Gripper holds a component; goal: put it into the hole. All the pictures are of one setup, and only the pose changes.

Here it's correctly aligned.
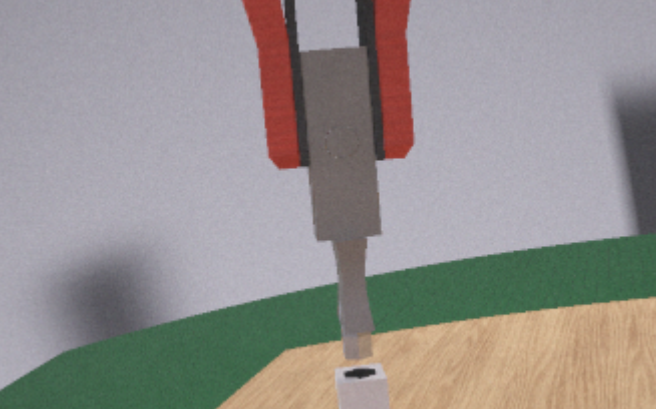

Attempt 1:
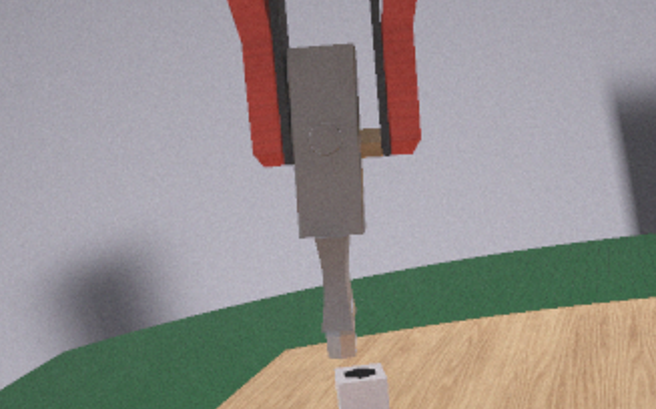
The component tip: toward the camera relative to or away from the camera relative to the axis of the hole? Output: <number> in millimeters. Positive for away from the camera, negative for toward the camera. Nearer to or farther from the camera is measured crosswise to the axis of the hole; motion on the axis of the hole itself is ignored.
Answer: -0.7
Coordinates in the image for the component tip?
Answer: [342, 355]

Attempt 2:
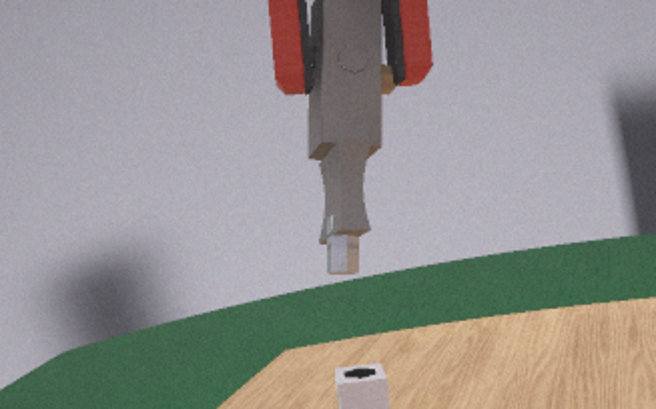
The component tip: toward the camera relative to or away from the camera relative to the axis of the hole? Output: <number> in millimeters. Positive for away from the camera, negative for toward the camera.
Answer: 0.5
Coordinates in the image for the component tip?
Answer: [343, 273]

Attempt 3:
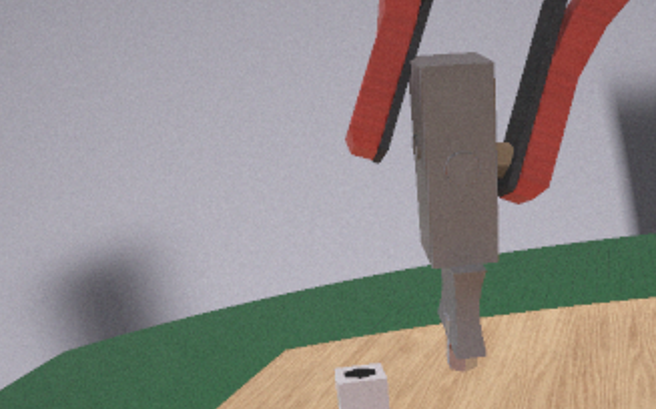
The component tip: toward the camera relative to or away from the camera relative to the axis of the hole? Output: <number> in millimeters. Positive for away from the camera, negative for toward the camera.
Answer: -1.1
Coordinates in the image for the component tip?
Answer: [462, 364]

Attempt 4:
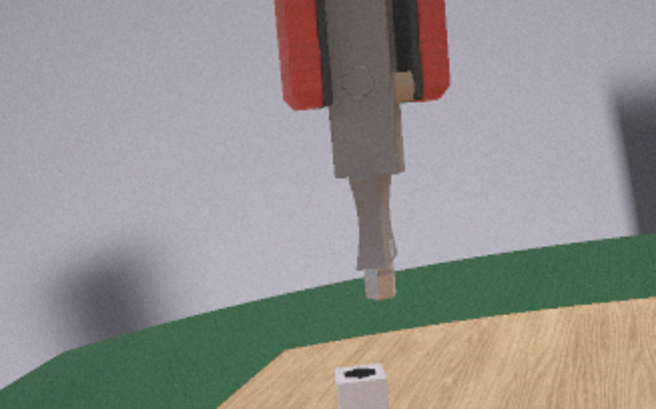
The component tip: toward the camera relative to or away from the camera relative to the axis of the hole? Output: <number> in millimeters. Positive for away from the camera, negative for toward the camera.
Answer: 2.4
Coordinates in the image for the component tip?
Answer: [381, 296]

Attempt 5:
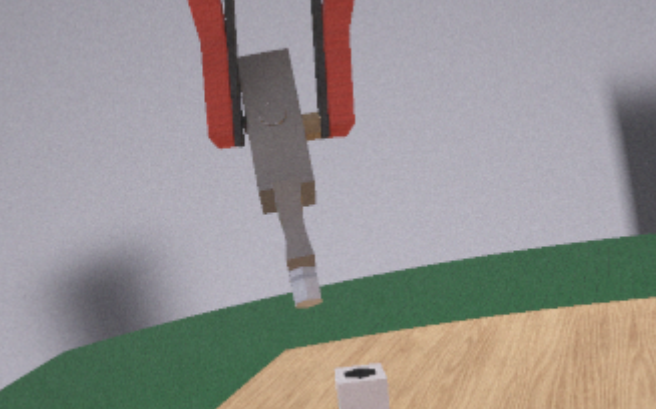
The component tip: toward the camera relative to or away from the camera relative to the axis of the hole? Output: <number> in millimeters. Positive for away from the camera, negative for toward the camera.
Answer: 6.9
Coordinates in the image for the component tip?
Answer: [308, 303]

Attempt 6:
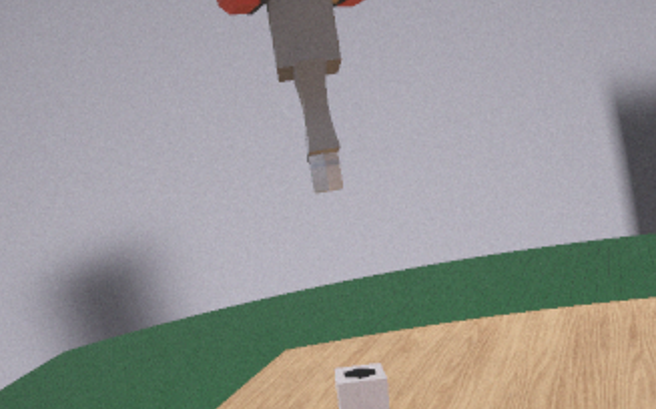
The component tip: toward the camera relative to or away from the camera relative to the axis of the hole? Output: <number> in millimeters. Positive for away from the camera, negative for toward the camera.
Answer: 2.3
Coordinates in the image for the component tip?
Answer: [328, 190]

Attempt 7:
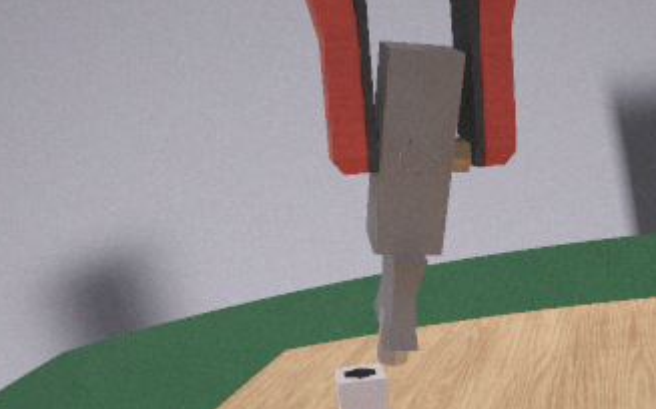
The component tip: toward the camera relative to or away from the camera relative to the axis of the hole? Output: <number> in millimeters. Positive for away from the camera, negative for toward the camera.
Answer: -2.8
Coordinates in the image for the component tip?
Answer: [391, 359]
